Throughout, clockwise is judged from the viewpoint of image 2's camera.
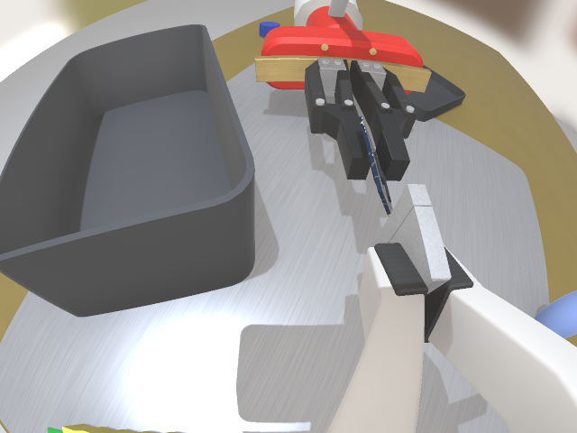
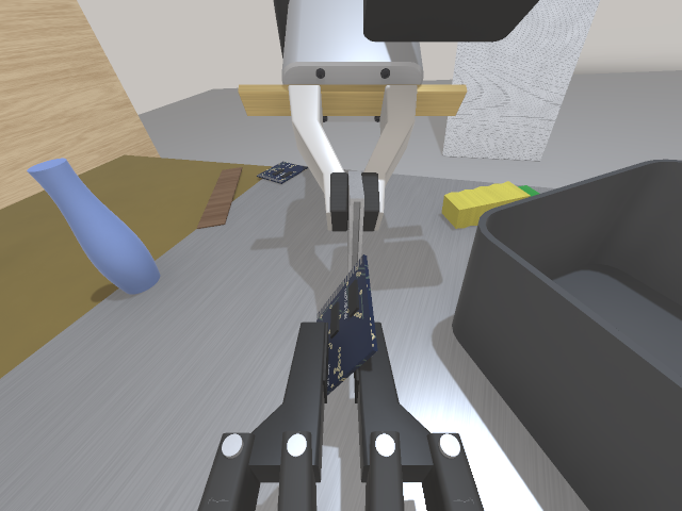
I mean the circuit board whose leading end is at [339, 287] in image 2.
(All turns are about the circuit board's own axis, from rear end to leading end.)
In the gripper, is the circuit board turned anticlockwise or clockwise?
Clockwise

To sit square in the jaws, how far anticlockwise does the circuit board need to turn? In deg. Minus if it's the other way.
29
